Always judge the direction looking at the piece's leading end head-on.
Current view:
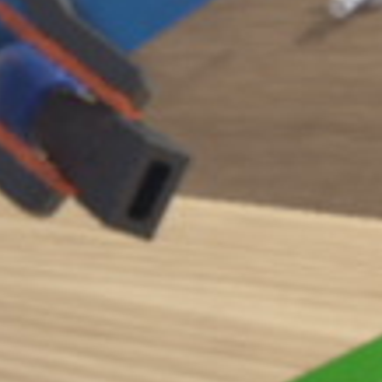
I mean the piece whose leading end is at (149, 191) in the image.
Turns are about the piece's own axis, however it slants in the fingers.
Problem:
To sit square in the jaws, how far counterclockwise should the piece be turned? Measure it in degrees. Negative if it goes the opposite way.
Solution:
-15.7
